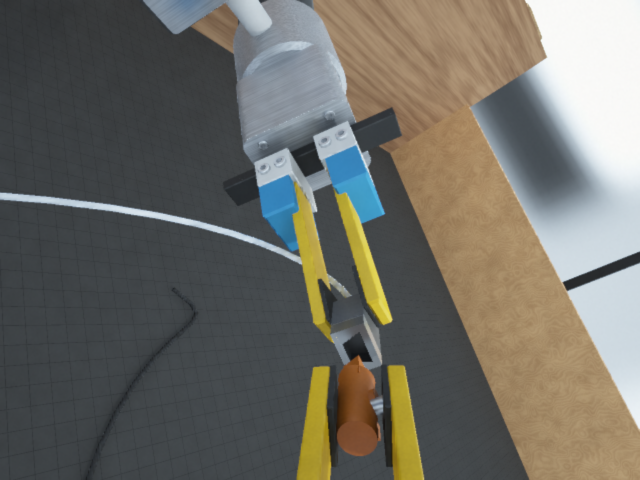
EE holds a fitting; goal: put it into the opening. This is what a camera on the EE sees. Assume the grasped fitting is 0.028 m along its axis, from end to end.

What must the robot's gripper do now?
It's lined up and straight, so slide it straight in.
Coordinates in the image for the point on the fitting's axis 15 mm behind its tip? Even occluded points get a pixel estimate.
[356, 403]
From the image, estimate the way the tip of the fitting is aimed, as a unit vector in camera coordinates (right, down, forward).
[0.07, -0.33, 0.94]
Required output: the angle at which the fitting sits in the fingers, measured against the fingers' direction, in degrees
1
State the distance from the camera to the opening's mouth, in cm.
15.7 cm
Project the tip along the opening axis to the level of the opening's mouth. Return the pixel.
[356, 350]
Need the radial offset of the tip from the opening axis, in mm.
0.0
